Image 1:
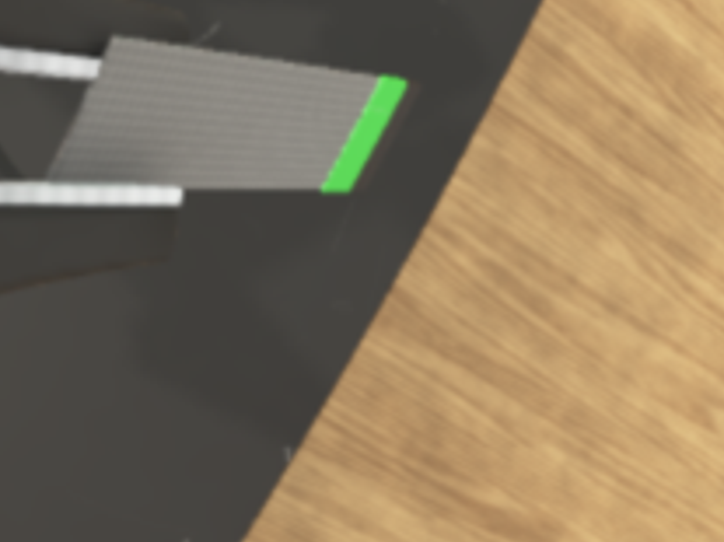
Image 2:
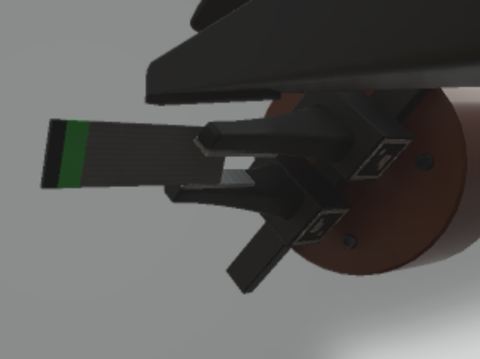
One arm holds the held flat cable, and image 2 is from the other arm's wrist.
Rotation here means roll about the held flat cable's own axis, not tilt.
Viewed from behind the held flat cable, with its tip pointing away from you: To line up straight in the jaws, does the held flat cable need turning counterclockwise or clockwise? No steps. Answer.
counterclockwise

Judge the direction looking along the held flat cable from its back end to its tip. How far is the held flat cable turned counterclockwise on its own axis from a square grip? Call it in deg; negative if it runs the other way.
-29
